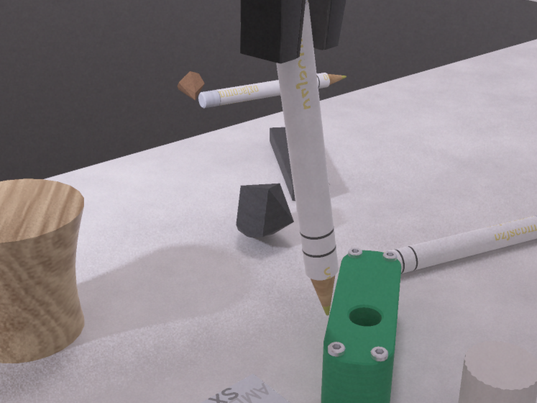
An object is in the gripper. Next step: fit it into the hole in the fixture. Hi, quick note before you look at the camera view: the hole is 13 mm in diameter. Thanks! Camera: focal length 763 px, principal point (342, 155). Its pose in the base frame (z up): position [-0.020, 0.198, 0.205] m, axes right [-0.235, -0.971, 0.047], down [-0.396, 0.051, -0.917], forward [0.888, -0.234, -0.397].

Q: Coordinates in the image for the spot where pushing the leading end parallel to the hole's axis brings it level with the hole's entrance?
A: (326, 326)

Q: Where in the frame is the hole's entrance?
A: (365, 315)

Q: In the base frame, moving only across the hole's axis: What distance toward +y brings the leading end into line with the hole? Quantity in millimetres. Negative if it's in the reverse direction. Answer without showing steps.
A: -16.5

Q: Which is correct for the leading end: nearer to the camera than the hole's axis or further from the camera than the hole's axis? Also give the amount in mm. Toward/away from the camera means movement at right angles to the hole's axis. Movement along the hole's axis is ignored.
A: nearer, 8.8 mm

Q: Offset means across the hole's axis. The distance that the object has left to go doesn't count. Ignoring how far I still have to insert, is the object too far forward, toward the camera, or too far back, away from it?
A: It's too far forward.

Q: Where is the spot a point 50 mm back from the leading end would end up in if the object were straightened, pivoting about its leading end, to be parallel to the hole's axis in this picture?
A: (333, 196)

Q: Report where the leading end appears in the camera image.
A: (327, 314)

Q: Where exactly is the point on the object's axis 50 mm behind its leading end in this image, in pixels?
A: (313, 202)

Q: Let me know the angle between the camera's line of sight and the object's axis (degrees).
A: 50.7°

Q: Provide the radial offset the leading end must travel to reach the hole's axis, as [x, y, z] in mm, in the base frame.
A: [4.4, -16.5, 0.0]

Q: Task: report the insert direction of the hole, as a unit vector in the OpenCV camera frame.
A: [-0.05, 0.92, 0.40]

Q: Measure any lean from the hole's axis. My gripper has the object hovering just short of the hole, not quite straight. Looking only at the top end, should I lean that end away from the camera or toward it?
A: Away from the camera.

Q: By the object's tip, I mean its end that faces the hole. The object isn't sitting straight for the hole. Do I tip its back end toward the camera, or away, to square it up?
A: Away

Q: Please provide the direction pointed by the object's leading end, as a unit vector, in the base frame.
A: [0.04, -0.15, -0.99]

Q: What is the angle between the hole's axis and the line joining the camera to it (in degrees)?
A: 55.0°

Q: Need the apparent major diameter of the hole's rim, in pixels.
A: 33 px

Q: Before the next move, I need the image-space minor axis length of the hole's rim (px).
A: 19 px

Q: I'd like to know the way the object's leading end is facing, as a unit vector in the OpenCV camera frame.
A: [0.09, 0.88, 0.46]

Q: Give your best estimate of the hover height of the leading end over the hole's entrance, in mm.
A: 5.4 mm

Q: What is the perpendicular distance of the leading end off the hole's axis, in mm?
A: 17.1 mm

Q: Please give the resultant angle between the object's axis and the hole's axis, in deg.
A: 9.0°
